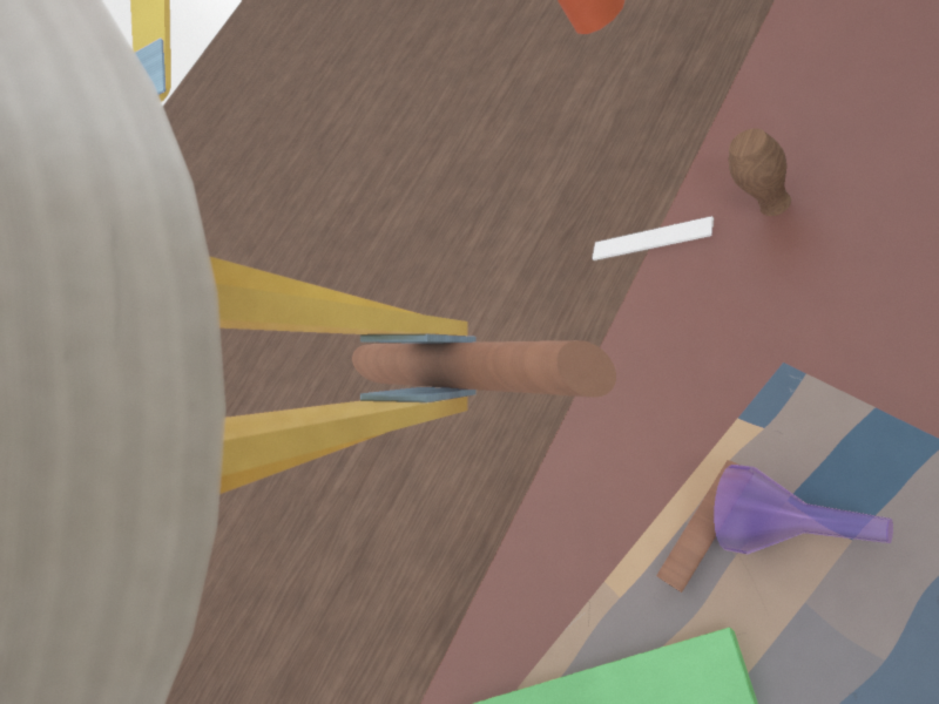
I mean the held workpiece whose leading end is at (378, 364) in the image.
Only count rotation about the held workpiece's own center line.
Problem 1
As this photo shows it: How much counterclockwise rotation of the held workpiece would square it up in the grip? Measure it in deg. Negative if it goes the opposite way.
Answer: 17

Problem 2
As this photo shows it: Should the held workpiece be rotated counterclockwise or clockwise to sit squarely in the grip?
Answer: Counterclockwise
